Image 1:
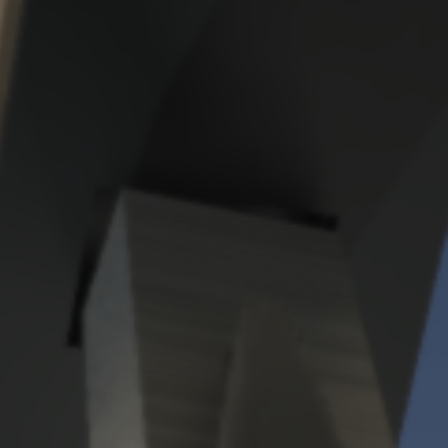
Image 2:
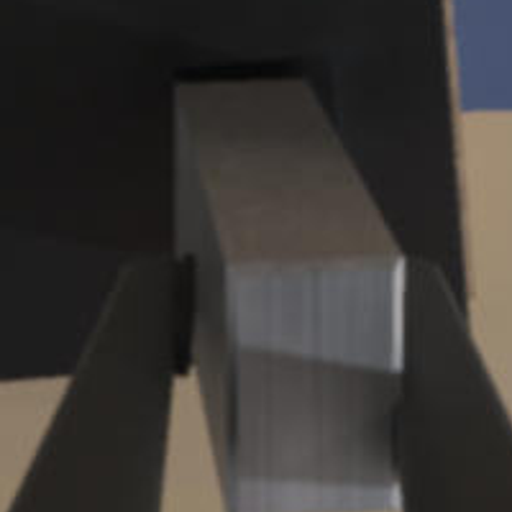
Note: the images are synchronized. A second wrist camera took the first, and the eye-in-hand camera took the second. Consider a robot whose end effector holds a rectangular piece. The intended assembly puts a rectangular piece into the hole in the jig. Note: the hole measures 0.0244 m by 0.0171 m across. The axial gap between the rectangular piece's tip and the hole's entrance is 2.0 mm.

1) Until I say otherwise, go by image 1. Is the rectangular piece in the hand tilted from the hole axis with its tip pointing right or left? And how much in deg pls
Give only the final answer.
Right, 4°
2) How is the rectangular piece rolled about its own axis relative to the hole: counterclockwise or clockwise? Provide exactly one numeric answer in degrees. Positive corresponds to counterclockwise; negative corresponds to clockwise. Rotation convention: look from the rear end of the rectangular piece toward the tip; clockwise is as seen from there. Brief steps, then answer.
Across its tip, its midline runs from [110, 248] to [306, 288]
Matched to the hole, that would run from [108, 256] to [308, 281]
So it's rolled about 5° clockwise
=> -5
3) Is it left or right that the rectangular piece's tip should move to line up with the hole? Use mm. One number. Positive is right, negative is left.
-1.0
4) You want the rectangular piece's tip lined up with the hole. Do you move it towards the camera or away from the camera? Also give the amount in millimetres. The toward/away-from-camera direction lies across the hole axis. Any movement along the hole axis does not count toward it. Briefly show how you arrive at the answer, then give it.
Image 1: tip at [209, 268], hole at [202, 281]
Image 2: tip at [240, 175], hole at [261, 168]
Let g be the gap along the axis, d the offset away from image 1's camera, and s the offset to the right in image 1
s ≈ 1.0 mm
In image 1 it looks -1.0 mm out along the axis: 0.45 g + 0.89 d = -1.0
In image 2 it looks 0.8 mm out along the axis: 0.3 g - 0.49 d - 0.82 s = 0.8
Solving: g = 2.0 mm, d = -2.1 mm
=> Away, 2.1 mm
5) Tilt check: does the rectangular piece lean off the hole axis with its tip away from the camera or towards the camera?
Towards
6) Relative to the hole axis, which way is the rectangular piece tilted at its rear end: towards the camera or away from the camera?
Away
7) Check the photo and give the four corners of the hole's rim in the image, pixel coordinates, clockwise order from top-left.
[94, 186], [339, 215], [306, 372], [65, 346]
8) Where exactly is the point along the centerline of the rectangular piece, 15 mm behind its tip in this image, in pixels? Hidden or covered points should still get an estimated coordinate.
[223, 358]
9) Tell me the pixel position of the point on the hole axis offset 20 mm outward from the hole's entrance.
[229, 380]
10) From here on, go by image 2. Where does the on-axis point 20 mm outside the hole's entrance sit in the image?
[260, 229]
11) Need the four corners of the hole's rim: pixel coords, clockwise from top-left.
[173, 68], [329, 54], [347, 268], [194, 282]
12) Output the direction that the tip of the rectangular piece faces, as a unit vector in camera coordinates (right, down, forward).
[-0.13, -0.10, 0.99]
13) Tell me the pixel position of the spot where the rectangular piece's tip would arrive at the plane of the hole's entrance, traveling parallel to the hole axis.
[240, 170]
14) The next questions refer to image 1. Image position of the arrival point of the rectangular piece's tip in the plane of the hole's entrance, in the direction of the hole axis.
[207, 260]
